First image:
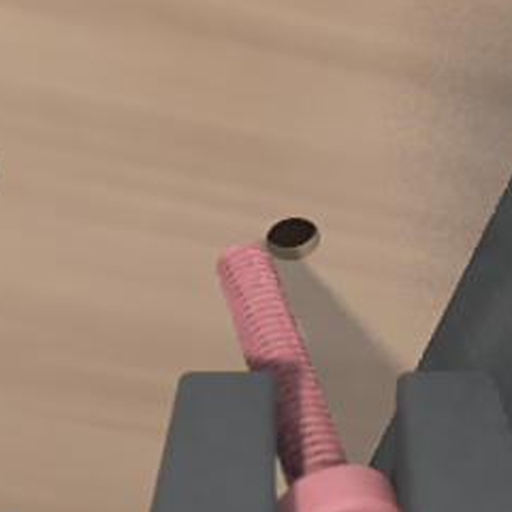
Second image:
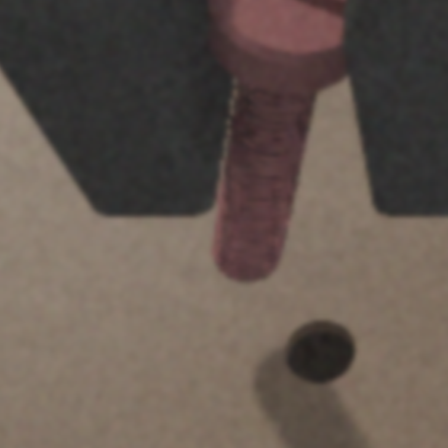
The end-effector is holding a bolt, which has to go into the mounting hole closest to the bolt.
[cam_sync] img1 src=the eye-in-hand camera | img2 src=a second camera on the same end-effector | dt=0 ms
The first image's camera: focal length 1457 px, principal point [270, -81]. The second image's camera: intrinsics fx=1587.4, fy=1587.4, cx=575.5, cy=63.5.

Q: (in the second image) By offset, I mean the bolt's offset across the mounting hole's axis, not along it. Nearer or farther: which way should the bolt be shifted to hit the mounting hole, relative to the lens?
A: Nearer
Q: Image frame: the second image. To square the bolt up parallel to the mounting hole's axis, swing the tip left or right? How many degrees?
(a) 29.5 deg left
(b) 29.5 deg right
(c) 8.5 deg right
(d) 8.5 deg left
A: c
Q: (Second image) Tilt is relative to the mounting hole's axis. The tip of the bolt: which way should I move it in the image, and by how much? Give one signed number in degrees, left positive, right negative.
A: -8.5°
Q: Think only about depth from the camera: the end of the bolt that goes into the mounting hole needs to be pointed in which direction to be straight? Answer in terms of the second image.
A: Toward the camera
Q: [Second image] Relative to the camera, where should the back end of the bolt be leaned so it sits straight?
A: Away from the camera
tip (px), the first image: [242, 262]
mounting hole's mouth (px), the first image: [293, 239]
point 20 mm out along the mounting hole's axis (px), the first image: [315, 369]
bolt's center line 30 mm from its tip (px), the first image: [321, 485]
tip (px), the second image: [246, 254]
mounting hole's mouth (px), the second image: [320, 351]
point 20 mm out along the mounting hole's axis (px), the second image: [313, 236]
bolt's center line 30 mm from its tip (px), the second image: [283, 50]
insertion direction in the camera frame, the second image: [-0.10, 0.59, 0.80]
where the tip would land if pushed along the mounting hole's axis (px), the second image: [253, 301]
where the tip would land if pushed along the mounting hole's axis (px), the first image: [235, 210]
